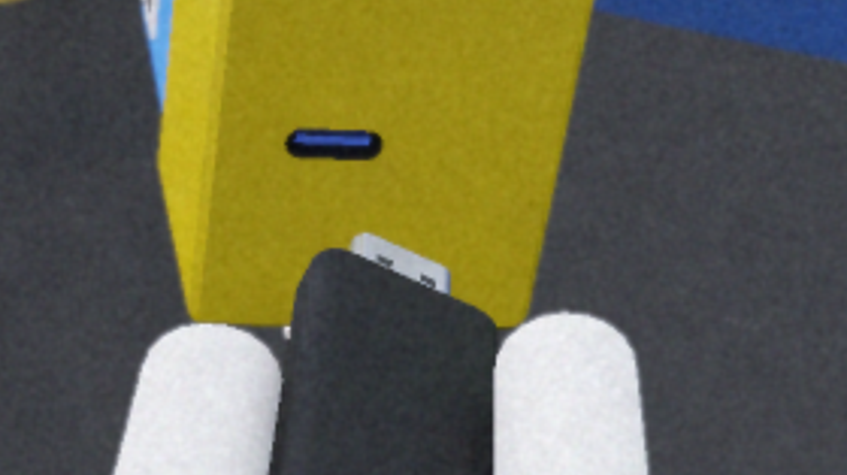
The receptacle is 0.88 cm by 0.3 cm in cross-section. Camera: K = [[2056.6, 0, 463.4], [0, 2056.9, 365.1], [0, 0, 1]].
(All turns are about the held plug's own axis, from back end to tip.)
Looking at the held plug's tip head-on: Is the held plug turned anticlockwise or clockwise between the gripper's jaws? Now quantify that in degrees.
Anticlockwise, 30°
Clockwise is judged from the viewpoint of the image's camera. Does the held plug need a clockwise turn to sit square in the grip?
No
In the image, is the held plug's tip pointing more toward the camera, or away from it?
Away
